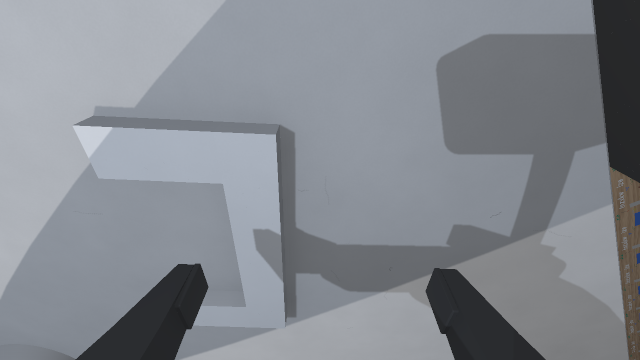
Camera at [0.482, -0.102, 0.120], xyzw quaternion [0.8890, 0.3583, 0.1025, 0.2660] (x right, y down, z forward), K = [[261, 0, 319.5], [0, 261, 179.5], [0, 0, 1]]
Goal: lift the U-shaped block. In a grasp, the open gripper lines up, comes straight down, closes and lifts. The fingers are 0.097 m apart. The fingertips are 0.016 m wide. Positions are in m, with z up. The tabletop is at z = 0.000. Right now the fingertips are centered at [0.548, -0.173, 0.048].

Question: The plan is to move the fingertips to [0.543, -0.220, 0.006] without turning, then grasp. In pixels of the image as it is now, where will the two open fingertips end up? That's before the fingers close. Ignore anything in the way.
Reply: [185, 249] and [338, 251]

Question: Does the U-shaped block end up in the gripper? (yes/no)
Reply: yes
